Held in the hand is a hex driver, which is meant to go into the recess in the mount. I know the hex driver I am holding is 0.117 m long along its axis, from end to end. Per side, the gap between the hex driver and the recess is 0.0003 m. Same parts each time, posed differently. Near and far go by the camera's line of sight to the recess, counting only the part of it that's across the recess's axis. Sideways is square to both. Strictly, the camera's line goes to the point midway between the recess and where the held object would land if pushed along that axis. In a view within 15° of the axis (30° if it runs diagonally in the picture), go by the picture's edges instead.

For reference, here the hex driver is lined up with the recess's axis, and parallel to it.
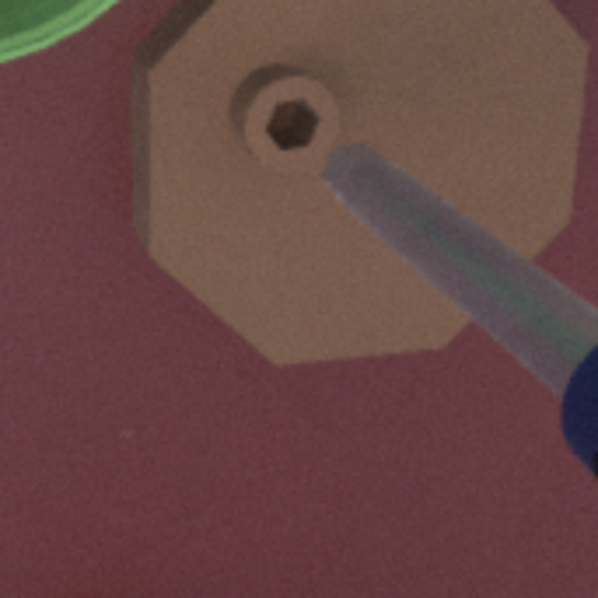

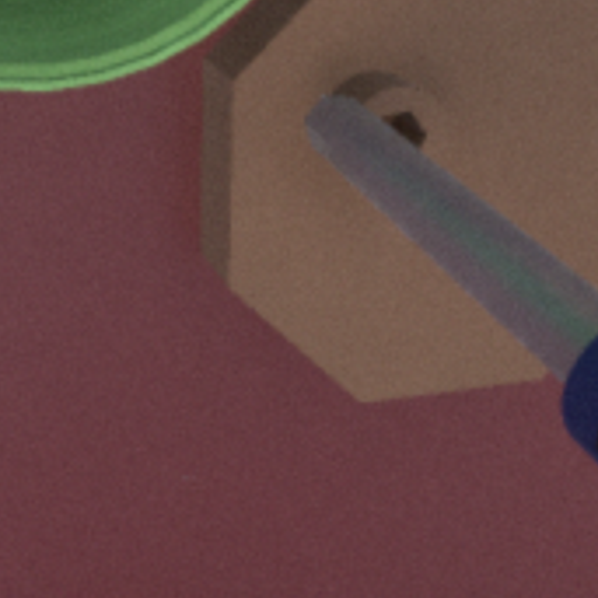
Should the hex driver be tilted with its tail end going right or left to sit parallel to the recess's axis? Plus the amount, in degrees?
0°
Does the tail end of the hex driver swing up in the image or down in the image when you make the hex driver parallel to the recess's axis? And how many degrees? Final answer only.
up, 4°
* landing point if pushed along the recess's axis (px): (328, 119)

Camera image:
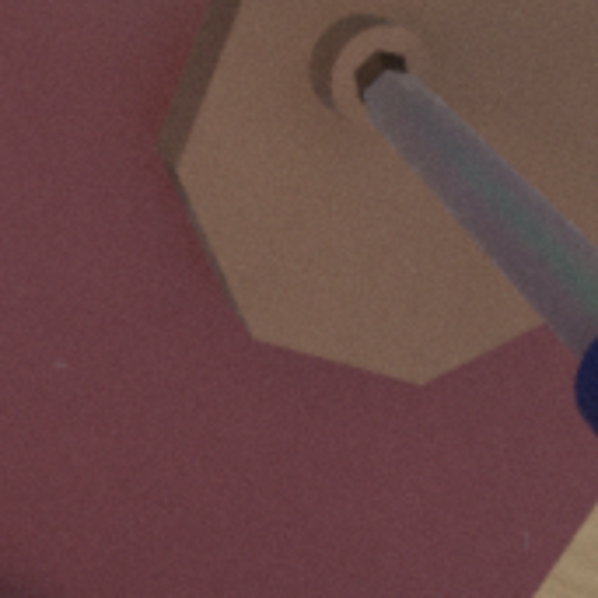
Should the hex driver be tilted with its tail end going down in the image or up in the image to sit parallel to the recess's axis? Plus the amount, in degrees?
up, 7°
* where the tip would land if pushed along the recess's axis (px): (364, 80)

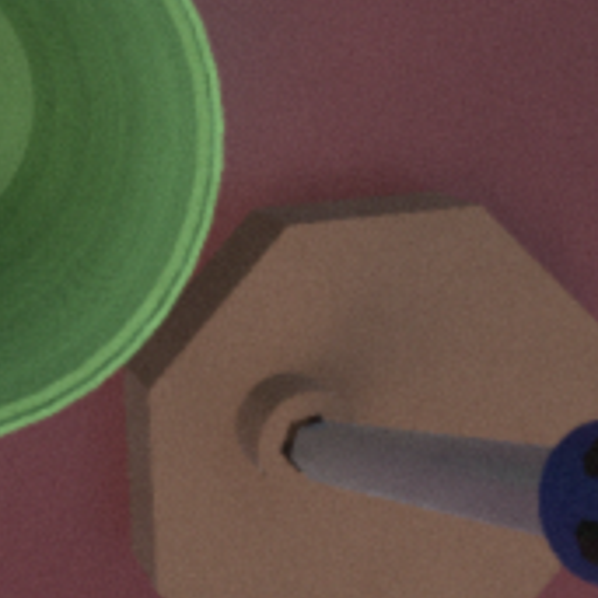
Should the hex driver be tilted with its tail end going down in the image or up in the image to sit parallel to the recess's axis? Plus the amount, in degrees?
down, 12°
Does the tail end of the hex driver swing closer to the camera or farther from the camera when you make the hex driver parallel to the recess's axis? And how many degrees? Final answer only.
farther, 13°
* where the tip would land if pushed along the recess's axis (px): (309, 443)

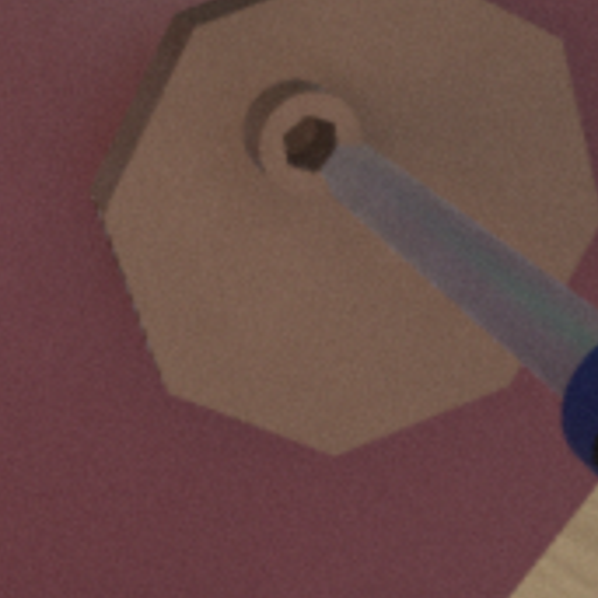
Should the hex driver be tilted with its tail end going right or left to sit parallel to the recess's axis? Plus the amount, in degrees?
left, 2°
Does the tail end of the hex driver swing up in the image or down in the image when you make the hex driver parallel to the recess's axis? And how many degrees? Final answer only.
up, 2°
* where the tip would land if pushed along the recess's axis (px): (326, 152)

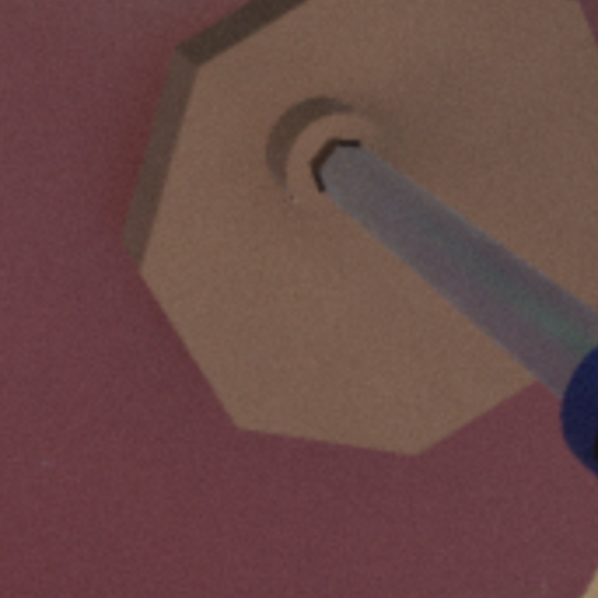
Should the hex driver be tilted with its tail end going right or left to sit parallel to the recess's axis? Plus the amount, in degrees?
0°
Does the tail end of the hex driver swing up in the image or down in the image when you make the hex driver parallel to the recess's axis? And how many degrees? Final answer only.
0°
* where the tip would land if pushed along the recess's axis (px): (340, 166)

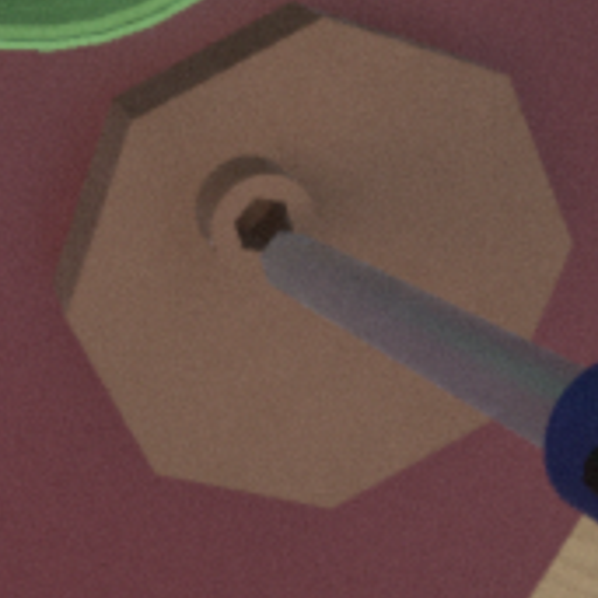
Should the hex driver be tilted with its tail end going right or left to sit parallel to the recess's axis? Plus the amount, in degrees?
left, 6°
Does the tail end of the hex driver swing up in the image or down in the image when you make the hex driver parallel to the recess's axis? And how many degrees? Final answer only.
down, 8°
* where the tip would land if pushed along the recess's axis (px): (271, 242)

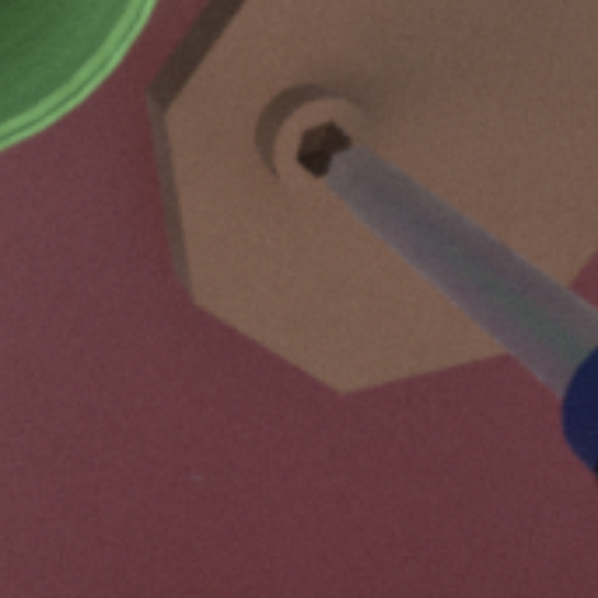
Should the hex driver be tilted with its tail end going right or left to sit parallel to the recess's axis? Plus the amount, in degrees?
0°
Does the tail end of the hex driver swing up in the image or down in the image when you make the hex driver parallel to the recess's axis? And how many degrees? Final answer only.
0°
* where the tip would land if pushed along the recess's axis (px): (323, 150)
